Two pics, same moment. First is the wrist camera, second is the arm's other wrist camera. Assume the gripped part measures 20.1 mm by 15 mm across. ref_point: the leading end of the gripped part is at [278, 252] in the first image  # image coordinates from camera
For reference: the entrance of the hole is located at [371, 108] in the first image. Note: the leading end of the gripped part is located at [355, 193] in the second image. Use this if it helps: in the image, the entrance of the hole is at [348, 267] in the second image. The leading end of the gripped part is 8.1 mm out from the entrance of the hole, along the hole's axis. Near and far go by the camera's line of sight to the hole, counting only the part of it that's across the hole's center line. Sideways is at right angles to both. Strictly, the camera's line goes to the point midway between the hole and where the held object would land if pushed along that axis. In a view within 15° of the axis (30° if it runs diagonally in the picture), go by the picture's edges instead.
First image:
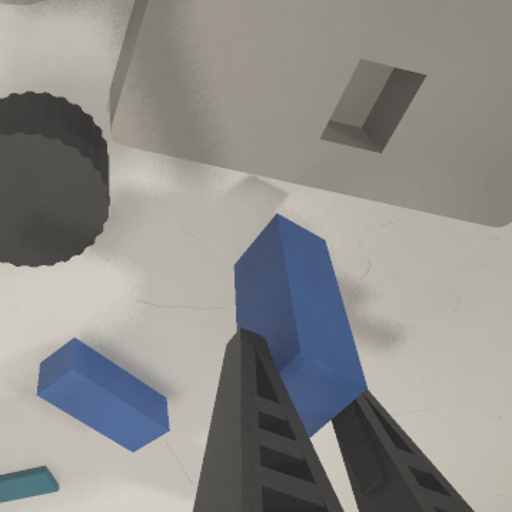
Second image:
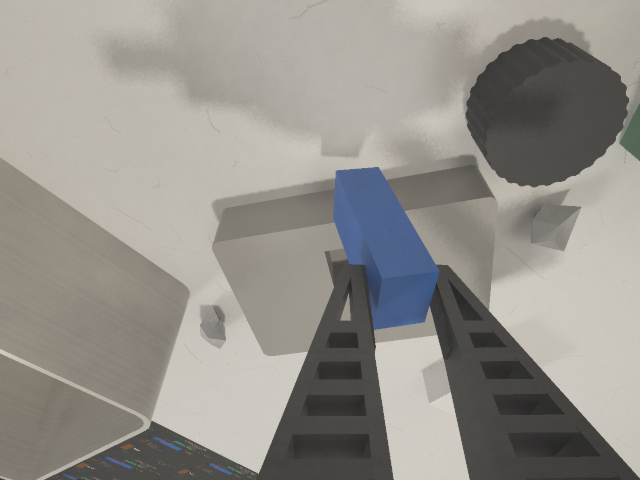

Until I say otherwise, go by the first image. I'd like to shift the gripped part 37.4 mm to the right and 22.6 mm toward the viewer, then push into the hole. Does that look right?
Not yet. Tilt the gripped part's rear end 5° to the right and 10° away from the viewer, pivoting on its tip. Roll it 13° anticlockwise, as seen from its rear end. Then make that move, and push it straight in.
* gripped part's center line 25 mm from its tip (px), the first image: [287, 313]
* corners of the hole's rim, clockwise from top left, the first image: [360, 58], [427, 75], [381, 153], [319, 139]
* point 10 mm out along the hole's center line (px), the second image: [350, 283]
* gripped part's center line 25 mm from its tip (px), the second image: [375, 238]
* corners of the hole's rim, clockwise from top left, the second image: [324, 251], [365, 244], [371, 282], [333, 287]
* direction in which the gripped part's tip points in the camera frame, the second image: [-0.19, -0.64, 0.74]
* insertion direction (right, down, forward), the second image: [0.00, -0.64, 0.76]
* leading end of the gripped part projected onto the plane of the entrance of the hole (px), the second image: [353, 181]
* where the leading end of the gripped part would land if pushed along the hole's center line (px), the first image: [271, 234]
